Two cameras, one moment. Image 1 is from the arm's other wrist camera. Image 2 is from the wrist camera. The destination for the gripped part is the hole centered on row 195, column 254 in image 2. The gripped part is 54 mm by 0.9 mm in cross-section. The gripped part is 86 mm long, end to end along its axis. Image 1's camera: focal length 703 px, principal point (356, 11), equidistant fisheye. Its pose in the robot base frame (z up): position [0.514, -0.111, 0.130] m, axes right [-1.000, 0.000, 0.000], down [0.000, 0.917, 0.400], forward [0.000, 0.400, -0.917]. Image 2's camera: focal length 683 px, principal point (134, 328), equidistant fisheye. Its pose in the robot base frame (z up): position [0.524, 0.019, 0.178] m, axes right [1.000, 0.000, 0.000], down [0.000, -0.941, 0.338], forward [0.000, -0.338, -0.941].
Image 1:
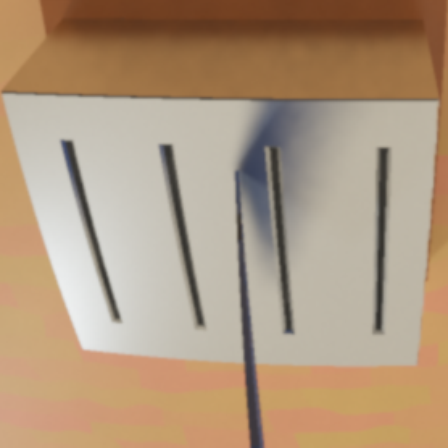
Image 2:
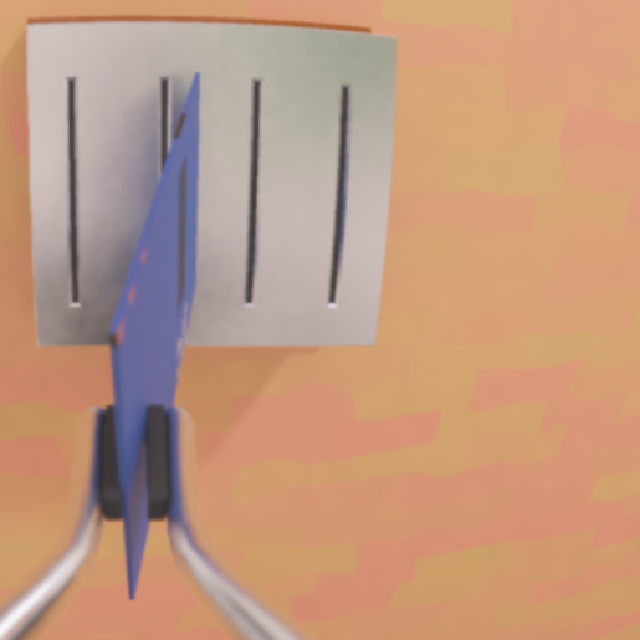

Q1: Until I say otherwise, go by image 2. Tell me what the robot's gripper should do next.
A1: Tilt the gripped part's rear end 10° right and 19° toward the top of the picture, pivoting on its tip. Move the gripped part 14.9 mm right and 3.2 mm toward the bottom of the picture. Then push it straight in.
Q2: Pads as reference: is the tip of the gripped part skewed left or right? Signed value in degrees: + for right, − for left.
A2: 10
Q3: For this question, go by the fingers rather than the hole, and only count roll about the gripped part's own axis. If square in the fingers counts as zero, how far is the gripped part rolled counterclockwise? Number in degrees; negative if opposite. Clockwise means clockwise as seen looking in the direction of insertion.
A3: 2
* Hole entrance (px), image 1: (184, 248)
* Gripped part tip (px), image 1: (246, 289)
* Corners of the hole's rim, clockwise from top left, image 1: (162, 149), (170, 150), (203, 326), (196, 326)
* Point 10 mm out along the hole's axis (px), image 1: (175, 279)
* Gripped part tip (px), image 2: (196, 186)
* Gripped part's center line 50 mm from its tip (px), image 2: (165, 324)
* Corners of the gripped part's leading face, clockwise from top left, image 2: (195, 77), (200, 78), (196, 280), (192, 280)
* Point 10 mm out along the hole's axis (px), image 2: (262, 202)
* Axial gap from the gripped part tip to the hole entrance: 8.9 mm
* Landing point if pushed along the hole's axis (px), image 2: (193, 181)
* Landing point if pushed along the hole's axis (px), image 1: (251, 261)
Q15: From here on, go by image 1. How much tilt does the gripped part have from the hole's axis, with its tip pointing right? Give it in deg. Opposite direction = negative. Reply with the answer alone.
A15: -5
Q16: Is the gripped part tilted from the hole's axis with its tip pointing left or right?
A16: Left
